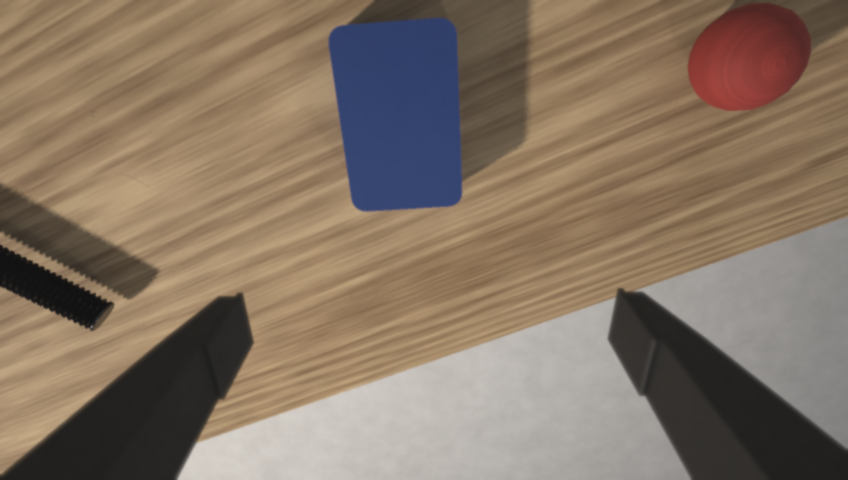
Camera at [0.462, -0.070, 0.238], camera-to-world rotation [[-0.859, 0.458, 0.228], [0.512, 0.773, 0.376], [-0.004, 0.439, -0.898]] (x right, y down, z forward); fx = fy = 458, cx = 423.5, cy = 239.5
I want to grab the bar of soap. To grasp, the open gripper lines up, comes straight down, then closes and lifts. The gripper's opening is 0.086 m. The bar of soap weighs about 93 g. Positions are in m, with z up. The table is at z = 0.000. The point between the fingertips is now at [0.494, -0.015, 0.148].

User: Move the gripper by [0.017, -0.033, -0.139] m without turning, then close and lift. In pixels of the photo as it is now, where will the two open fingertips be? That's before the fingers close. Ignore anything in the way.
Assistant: [275, 117] and [451, 114]

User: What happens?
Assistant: A finger hits the bar of soap on the way in.
